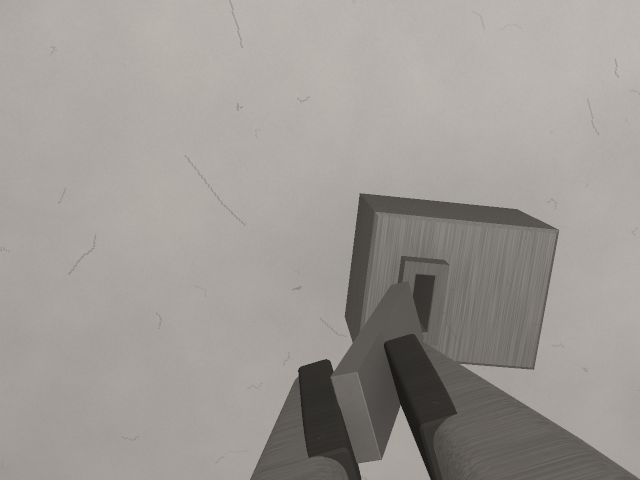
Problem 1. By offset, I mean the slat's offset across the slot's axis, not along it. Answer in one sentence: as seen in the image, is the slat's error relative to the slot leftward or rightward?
Its error is leftward.

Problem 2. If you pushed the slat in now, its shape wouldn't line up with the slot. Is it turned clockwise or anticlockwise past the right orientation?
It's turned anticlockwise past it.

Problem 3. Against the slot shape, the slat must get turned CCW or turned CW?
CW

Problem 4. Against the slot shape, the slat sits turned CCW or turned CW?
CCW

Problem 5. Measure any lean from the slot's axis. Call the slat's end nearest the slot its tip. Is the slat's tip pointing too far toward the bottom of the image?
Yes

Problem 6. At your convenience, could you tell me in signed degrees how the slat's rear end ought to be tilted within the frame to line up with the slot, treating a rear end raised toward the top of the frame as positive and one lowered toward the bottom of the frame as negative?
-2°

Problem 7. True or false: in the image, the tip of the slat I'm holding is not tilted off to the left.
True

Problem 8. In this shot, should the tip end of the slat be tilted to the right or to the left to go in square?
It should be tilted to the left.
